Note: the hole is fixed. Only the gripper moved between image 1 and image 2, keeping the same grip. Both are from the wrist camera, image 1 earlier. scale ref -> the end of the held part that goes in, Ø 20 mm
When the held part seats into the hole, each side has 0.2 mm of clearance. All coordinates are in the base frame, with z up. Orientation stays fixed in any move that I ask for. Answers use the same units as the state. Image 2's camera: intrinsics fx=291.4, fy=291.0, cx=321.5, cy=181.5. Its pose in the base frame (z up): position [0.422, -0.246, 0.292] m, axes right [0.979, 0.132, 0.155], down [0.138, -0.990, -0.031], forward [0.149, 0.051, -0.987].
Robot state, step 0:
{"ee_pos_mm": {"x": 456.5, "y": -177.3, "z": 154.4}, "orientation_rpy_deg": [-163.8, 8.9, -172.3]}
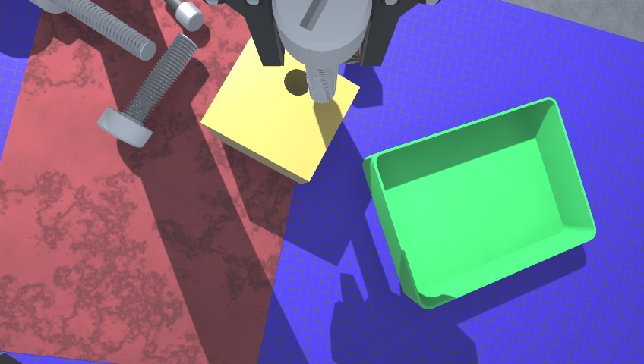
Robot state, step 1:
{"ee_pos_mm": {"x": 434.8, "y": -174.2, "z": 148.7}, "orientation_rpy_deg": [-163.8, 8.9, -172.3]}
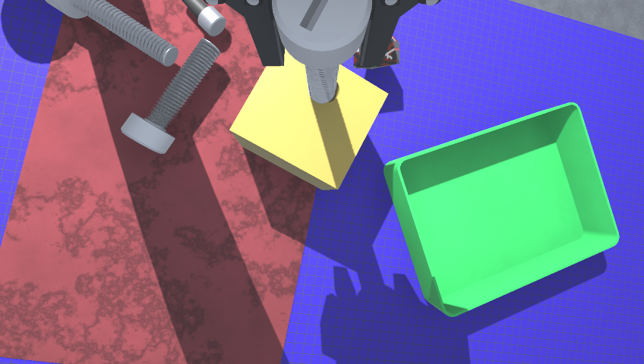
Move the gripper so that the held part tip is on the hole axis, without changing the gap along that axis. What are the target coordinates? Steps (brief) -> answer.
Now at {"x": 434.8, "y": -174.2, "z": 148.7}
Move by {"x": 3.5, "y": 3.5, "z": 0.0}
x: 434.8 + 3.5 = 438.3
y: -174.2 + 3.5 = -170.7
z: 148.7 + 0.0 = 148.7
Final answer: {"x": 438.3, "y": -170.7, "z": 148.7}
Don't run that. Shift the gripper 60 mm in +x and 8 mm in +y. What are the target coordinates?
{"x": 494.8, "y": -166.2, "z": 148.7}
